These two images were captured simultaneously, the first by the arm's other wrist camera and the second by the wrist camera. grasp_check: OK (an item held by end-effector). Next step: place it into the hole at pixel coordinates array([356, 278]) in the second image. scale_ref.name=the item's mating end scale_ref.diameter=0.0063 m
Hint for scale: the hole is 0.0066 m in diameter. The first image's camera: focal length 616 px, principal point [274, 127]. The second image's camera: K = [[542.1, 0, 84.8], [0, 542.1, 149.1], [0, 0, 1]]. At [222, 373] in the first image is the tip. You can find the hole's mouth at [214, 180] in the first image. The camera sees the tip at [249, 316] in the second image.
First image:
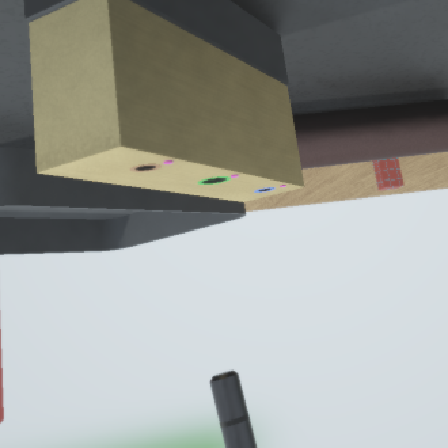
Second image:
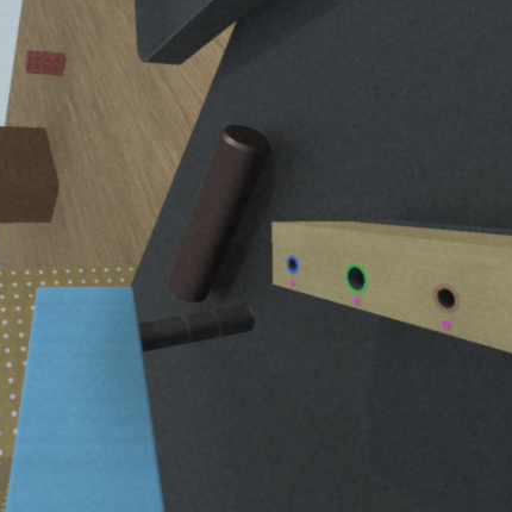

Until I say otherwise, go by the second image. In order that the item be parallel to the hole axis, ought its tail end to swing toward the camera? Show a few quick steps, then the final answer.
Tip at [249, 316]
20 mm back along its center line: [171, 331]
If it were straight, that would be at [172, 322]
The difference has a component of 2.8 px away from the camera
At about 1.89 px/mm, that's 2.8 / 1.89 = 1.5 mm
Its tail end leans asin(1.5 / 20) = 4° that way, so its tip points toward the camera
Answer: yes
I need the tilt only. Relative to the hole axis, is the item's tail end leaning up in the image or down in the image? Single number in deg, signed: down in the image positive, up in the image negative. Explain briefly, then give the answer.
Tip at [249, 316]
20 mm back along its center line: [171, 331]
If it were straight, that would be at [172, 322]
The difference has a component of 9.6 px down in the image
At about 4.67 px/mm, that's 9.6 / 4.67 = 2.1 mm
Its tail end leans asin(2.1 / 20) = 6° that way, so its tip points up in the image
Answer: 6
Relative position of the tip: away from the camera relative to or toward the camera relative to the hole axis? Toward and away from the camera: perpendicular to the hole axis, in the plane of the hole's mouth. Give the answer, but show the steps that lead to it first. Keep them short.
The second image: tip at [249, 316], hole at [356, 278]
The first image: tip at [222, 373], hole at [214, 180]
Let g be the gap along the axis, d the offset away from the second image's camera, and s the offset downward in the second image
s ≈ 8.1 mm
In the second image it looks 23.9 mm out along the axis: 0.74 g + 0.67 d - 0.02 s = 23.9
In the first image it looks 40.9 mm out along the axis: 0.98 g + 0.15 d - 0.14 s = 40.9
Solving: g = 45.0 mm, d = -13.8 mm
Answer: toward
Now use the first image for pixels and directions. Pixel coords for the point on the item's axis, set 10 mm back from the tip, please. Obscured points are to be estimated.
[235, 422]
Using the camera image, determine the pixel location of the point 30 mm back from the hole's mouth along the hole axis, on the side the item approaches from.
[230, 299]
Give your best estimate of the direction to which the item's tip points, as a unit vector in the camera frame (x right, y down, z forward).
[-0.28, -0.92, 0.27]
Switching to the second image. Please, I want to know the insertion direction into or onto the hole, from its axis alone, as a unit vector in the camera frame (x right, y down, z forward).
[0.96, 0.03, 0.28]
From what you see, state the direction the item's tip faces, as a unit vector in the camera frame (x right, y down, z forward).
[0.97, -0.09, 0.24]
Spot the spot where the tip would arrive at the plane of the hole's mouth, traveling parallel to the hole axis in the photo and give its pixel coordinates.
[400, 307]
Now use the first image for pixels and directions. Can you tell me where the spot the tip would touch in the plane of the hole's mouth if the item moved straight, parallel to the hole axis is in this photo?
[197, 169]
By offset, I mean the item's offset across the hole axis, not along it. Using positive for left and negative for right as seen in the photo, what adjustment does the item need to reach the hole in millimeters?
-3.8 mm
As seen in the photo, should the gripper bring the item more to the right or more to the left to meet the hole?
It should bring it more to the right.
